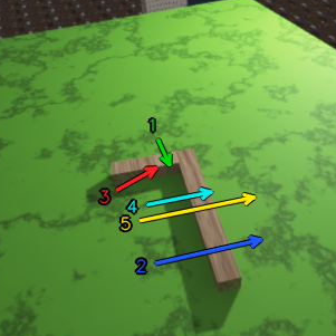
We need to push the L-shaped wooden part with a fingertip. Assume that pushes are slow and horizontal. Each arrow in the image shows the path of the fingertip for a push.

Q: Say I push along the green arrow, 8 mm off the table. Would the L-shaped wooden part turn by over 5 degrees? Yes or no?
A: No
